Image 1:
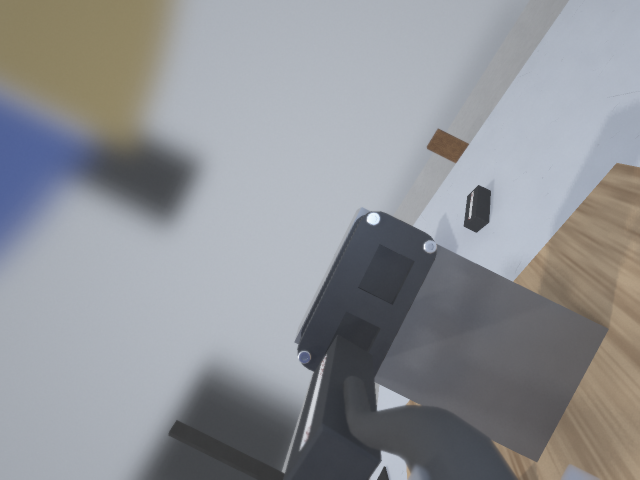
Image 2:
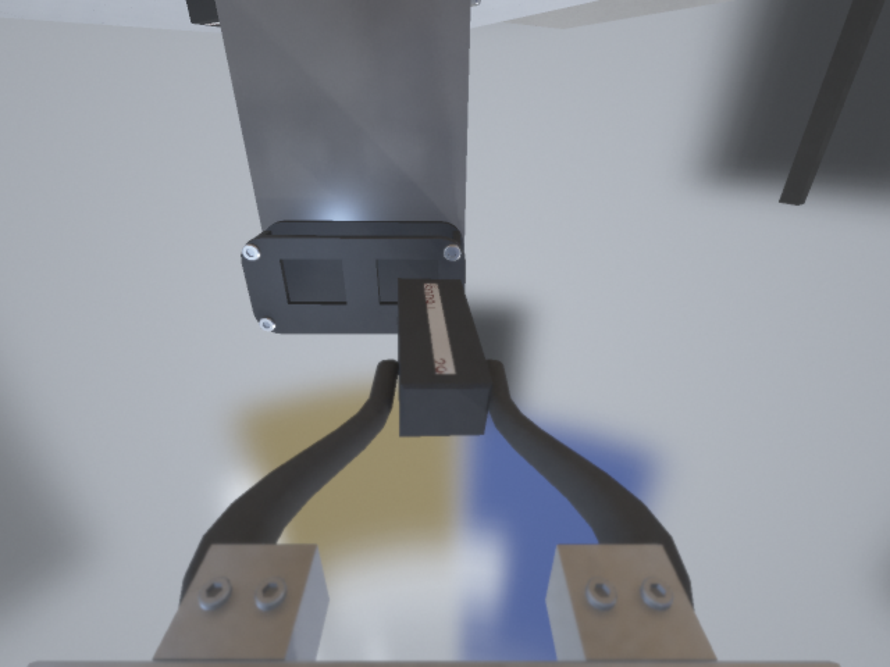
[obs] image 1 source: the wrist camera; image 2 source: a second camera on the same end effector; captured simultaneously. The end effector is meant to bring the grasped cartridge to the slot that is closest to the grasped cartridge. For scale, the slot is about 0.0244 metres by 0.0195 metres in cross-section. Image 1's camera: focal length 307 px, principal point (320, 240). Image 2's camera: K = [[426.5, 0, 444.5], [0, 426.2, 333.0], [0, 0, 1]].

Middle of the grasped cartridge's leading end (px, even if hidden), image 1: (342, 363)
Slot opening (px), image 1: (352, 341)
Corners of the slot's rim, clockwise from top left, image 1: (346, 311), (380, 328), (359, 371), (324, 354)
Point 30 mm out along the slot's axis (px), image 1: (359, 367)
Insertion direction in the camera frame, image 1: [0.02, -0.03, 1.00]
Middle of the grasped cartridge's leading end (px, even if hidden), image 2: (428, 299)
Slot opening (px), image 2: (408, 282)
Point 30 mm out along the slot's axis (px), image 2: (401, 315)
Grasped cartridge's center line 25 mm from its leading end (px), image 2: (433, 335)
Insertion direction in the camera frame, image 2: [0.00, -0.48, 0.88]
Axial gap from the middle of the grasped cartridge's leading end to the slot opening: 11 mm
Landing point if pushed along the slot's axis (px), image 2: (429, 288)
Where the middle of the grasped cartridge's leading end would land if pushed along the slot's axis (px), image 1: (341, 354)
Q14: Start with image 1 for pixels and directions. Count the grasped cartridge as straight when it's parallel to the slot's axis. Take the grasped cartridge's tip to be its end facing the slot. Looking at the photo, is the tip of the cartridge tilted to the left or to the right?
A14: To the right.
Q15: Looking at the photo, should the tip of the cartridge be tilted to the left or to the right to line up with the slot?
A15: To the left.
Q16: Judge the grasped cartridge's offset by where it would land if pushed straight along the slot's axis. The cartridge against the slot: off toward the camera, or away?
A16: away
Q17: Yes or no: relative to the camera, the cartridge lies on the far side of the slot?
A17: Yes
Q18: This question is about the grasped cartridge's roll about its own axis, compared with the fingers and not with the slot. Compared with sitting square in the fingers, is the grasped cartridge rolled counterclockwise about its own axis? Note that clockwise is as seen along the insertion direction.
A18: No
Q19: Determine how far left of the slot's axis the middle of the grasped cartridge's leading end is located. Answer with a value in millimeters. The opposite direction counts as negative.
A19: 7
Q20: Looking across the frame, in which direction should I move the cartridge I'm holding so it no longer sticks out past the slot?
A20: To the right.
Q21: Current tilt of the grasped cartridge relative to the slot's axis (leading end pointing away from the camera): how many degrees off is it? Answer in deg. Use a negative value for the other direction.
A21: -2
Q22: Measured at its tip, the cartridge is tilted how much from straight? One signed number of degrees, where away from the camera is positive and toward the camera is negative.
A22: -2°
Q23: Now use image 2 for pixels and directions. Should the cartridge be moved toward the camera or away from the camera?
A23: toward the camera
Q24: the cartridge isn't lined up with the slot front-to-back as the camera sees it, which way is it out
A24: back, away from the camera
